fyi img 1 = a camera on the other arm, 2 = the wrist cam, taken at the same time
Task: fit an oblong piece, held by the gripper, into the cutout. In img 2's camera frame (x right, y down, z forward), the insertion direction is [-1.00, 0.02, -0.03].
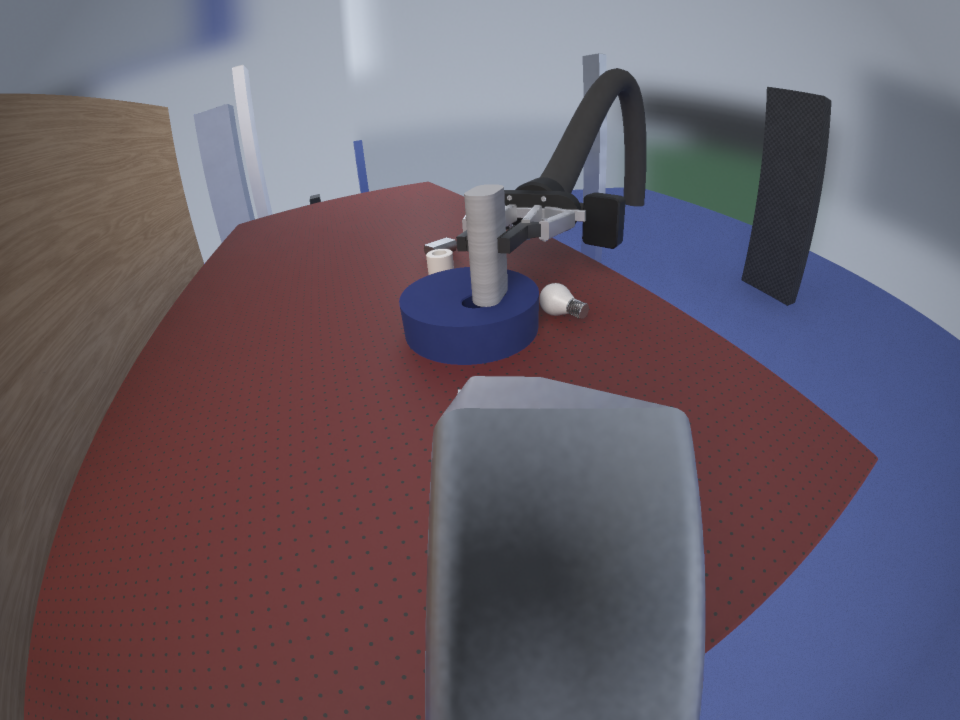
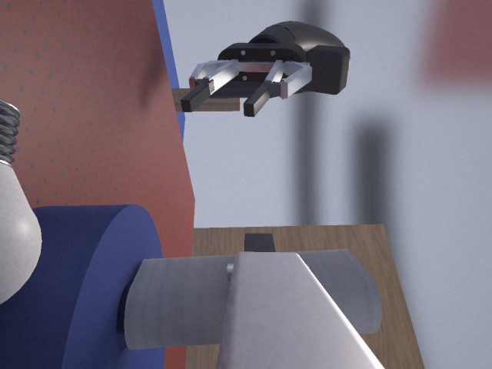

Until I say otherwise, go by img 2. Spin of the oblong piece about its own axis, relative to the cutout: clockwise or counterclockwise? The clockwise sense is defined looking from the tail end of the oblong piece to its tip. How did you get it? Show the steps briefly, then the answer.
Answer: Across its tip, its midline runs from (136, 273) to (142, 324)
Matched to the cutout, that would run from (139, 270) to (139, 330)
So it's rolled about 23° counterclockwise
So: Counterclockwise
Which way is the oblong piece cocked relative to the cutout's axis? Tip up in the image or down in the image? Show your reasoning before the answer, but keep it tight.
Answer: Tip at (139, 299)
50 mm back along its center line: (274, 292)
If it were straight, that would be at (275, 295)
The difference has a component of 4.1 px up in the image
At about 2.82 px/mm, that's 4.1 / 2.82 = 1.5 mm
Its tail end leans asin(1.5 / 50) = 2° that way, so its tip points down in the image
So: Down
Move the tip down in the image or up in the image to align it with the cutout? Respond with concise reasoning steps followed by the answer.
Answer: Tip at (139, 299), cutout at (135, 310)
Gap along the axis ≈ 2.2 mm
Pushed straight in, it lands at (133, 300)
Its miss has a component of 10.8 px up in the image
Scale that way ≈ 2.88 px/mm
Offset = 10.8 / 2.88 = 3.8 mm
So: Down
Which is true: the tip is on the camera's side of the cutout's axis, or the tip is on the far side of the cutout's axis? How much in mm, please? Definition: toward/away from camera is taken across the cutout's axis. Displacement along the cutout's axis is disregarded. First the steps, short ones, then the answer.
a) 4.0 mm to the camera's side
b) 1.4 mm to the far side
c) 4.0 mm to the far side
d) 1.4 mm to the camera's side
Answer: Img 2: tip at (139, 299), cutout at (135, 310)
Img 1: tip at (490, 294), cutout at (483, 297)
Let g be the gap along the axis, d the offset away from img 2's camera, and s the offset downward in img 2
s ≈ -3.7 mm
In img 2 it looks 1.0 mm out along the axis: 0.96 g + 0.27 d = 1.0
In img 1 it looks 5.4 mm across the axis (right is positive): -0.83 d - 0.56 s = 5.4
Solving: g = 2.2 mm, d = -4.0 mm
So: a
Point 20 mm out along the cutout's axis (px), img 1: (482, 273)
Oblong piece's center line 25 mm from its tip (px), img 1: (488, 264)
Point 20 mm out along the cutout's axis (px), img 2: (189, 309)
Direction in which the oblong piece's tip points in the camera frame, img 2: [-1.00, 0.04, -0.07]
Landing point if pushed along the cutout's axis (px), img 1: (490, 297)
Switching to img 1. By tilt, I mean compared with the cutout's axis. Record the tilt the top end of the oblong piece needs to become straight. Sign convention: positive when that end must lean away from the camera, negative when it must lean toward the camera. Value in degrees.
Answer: 2°
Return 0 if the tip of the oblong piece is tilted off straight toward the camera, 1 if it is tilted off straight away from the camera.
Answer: 1
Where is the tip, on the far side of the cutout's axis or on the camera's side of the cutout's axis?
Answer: Camera's side
